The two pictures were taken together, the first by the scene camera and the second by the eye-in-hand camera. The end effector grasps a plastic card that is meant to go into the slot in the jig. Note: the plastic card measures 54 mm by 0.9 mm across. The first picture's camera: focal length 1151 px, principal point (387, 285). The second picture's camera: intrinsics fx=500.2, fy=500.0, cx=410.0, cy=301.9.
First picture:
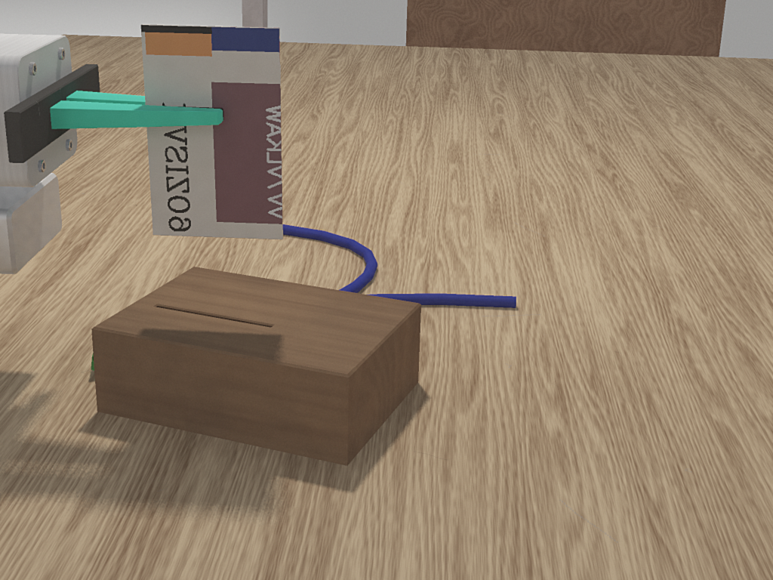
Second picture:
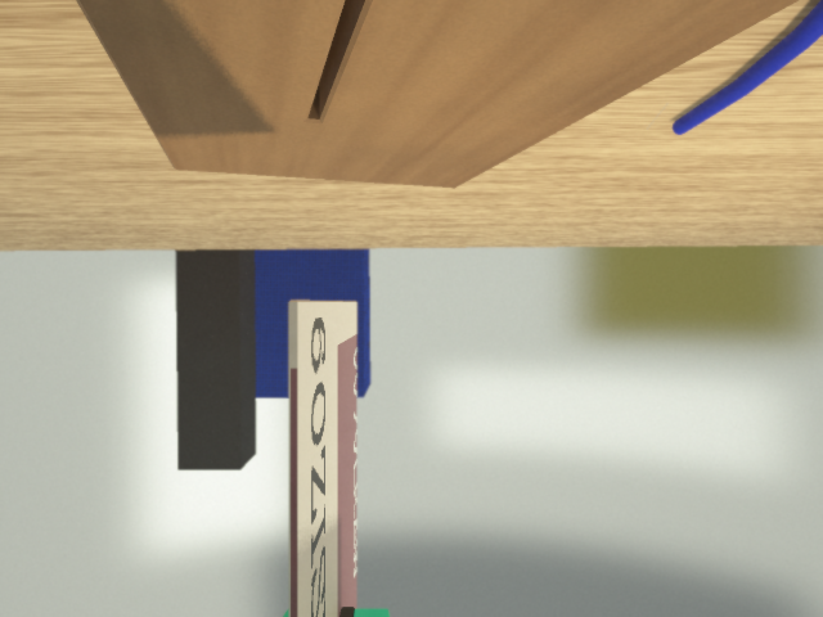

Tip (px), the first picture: (217, 237)
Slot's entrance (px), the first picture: (212, 315)
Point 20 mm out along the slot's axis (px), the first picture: (211, 271)
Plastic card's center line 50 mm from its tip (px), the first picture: (213, 117)
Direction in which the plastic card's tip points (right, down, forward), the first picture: [-0.02, 0.93, 0.36]
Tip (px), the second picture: (334, 300)
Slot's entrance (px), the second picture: (336, 57)
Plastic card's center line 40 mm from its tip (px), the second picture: (334, 562)
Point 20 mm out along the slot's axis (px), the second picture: (337, 195)
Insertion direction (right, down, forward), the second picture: [-0.01, -1.00, -0.01]
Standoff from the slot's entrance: 35.4 mm
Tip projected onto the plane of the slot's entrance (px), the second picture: (332, 68)
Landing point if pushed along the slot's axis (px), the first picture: (220, 316)
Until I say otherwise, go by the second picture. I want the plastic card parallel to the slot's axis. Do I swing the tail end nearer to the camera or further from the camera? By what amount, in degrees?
Further, 0.4°
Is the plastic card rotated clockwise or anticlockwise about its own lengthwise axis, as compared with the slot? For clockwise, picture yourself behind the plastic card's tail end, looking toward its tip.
Anticlockwise
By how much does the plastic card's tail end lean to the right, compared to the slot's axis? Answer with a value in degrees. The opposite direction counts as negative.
-0.5
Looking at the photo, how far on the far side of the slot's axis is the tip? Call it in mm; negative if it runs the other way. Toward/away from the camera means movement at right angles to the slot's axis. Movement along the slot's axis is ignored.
+3.4
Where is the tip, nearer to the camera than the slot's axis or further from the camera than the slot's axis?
Further
